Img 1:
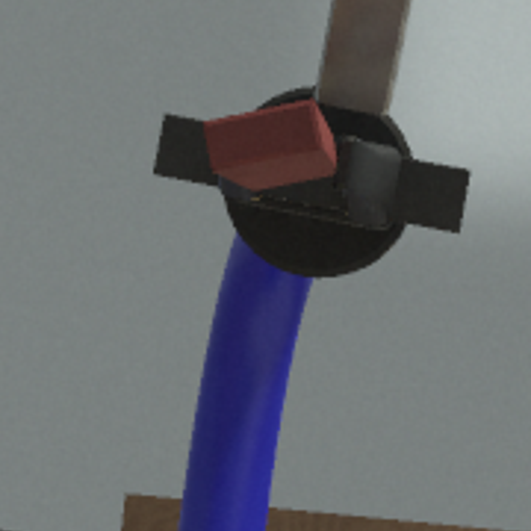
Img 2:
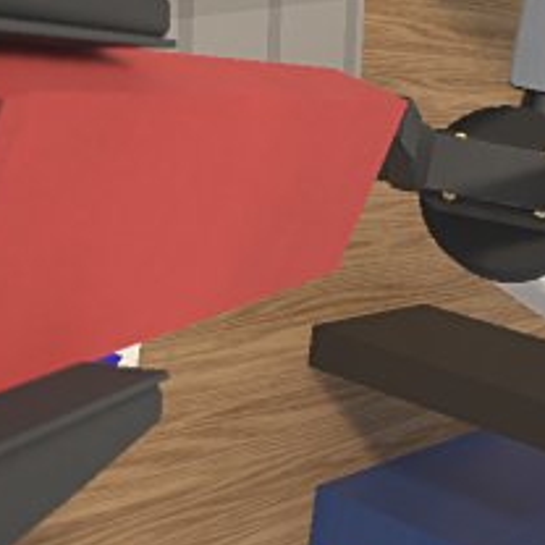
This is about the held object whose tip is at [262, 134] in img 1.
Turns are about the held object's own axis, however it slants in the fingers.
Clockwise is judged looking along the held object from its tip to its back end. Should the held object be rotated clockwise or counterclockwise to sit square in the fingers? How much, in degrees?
22 degrees clockwise
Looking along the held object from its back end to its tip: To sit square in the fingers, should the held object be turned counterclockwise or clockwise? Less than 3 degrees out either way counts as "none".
Counterclockwise
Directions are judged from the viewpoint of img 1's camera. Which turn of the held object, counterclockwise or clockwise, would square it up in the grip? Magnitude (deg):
22 degrees clockwise
